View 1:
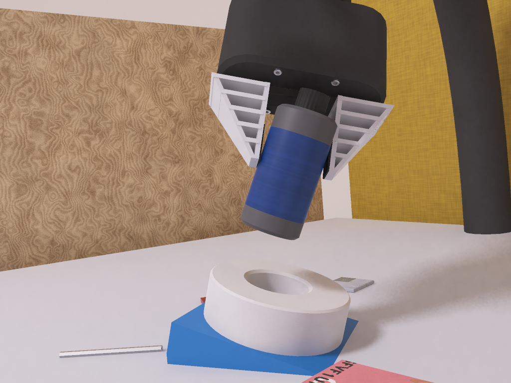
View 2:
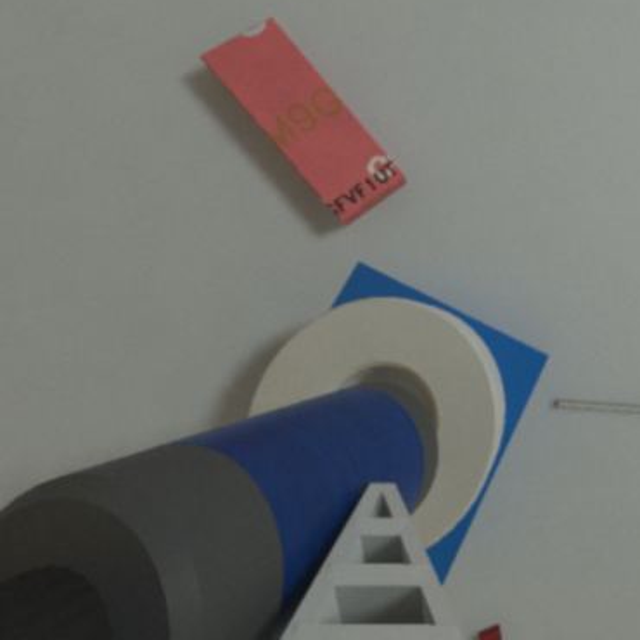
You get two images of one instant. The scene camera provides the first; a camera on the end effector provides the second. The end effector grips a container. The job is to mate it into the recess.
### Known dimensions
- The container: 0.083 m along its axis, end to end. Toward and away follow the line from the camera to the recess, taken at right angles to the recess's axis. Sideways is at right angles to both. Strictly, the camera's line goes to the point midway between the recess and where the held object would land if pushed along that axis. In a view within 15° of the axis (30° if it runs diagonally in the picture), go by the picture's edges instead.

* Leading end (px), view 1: [268, 230]
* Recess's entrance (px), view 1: [278, 281]
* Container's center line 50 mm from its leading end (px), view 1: [296, 148]
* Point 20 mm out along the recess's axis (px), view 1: [284, 248]
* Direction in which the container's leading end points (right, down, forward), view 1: [-0.32, 0.95, 0.06]
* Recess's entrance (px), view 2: [375, 426]
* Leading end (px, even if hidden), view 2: [376, 450]
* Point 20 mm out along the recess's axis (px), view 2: [350, 439]
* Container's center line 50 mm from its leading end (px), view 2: [211, 552]
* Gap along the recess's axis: 29 mm
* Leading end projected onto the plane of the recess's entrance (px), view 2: [408, 429]
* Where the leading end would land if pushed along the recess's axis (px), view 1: [259, 277]
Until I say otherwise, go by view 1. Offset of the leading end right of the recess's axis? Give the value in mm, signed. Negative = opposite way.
-11
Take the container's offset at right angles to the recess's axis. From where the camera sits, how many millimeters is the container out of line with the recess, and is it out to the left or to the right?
11 mm, to the left
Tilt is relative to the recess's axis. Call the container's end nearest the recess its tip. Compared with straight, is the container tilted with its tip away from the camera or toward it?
It's tilted with its tip toward the camera.
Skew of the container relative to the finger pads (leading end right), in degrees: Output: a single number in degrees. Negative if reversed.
-9
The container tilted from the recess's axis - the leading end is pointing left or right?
Left
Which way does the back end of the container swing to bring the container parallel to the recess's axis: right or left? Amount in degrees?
Left, 8°
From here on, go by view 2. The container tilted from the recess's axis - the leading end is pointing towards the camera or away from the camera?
Towards
